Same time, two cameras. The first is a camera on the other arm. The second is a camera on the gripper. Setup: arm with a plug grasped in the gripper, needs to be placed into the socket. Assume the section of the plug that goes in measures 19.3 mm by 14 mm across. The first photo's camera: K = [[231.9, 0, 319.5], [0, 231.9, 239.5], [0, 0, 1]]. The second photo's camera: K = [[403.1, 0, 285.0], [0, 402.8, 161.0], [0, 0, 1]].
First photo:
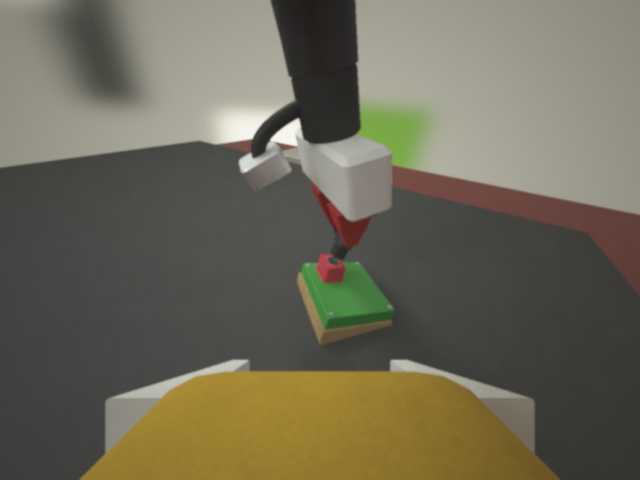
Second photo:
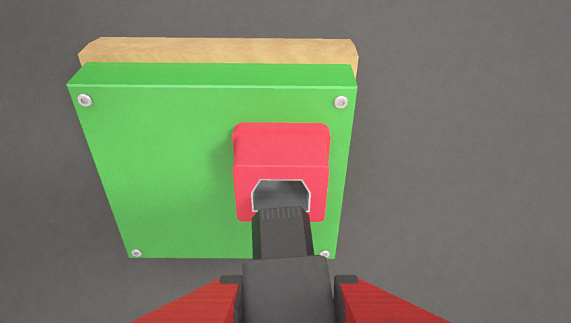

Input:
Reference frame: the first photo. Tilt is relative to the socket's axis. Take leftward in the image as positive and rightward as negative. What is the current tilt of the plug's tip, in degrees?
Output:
10°

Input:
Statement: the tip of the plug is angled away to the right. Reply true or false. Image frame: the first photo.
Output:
false

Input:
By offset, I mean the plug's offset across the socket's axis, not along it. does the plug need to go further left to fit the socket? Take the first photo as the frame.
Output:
yes

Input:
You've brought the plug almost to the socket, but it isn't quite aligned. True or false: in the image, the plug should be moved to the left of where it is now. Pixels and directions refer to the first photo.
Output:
True

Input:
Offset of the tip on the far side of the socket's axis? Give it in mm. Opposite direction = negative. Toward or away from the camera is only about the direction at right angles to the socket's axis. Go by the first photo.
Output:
+0.8

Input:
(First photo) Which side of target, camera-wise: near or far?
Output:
Far.

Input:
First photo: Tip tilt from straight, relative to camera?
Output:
12° toward the camera.

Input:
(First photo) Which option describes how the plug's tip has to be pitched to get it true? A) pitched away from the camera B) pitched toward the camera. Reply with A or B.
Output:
A

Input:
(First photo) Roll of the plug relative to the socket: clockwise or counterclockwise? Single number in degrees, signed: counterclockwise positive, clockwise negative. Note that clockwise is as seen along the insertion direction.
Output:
+1
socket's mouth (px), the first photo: [333, 260]
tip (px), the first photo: [336, 255]
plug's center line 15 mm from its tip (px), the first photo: [341, 246]
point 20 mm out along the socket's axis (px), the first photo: [336, 248]
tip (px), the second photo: [280, 217]
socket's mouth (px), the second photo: [280, 195]
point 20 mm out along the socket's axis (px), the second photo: [280, 239]
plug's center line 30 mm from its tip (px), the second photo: [287, 308]
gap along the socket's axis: 8.9 mm
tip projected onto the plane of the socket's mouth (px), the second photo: [280, 199]
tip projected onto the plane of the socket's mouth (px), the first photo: [334, 260]

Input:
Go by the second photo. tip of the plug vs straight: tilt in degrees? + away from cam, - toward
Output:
-15°
